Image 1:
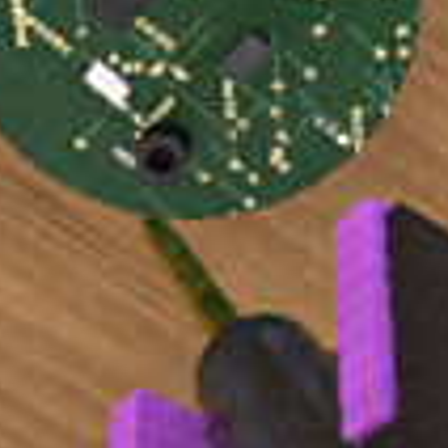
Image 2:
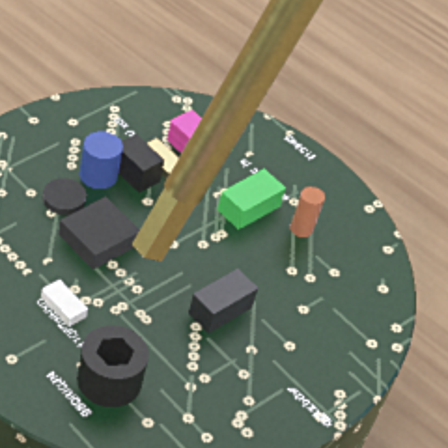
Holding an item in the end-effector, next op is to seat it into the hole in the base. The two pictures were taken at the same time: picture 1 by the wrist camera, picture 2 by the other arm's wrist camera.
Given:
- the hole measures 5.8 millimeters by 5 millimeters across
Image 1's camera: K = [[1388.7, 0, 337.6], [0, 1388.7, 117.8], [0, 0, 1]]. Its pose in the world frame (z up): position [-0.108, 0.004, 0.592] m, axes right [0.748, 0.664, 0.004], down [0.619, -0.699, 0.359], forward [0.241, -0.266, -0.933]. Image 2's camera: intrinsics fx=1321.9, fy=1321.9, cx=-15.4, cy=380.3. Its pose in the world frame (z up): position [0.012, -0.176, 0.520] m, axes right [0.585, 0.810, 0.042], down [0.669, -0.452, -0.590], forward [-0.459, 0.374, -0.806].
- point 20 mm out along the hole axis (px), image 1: (146, 208)
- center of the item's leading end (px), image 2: (148, 249)
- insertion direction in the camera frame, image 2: [-0.04, 0.59, 0.81]
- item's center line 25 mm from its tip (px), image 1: (180, 266)

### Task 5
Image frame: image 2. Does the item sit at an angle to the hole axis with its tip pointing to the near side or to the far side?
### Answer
near side
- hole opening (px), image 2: (115, 351)
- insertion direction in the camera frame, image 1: [0.00, -0.36, 0.93]
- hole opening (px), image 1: (160, 160)
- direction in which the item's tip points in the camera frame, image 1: [-0.28, -0.13, 0.95]
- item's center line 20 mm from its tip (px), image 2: (220, 128)
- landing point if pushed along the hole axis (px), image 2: (124, 362)
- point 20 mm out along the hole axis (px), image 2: (133, 261)
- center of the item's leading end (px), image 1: (153, 229)
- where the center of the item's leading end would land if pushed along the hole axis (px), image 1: (170, 168)

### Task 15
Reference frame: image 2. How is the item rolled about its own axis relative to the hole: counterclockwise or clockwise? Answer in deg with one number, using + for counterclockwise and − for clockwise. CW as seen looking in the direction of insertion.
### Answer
-1

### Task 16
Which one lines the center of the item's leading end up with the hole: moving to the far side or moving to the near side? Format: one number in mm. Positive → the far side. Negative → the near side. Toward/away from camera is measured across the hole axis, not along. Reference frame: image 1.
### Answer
-1.0
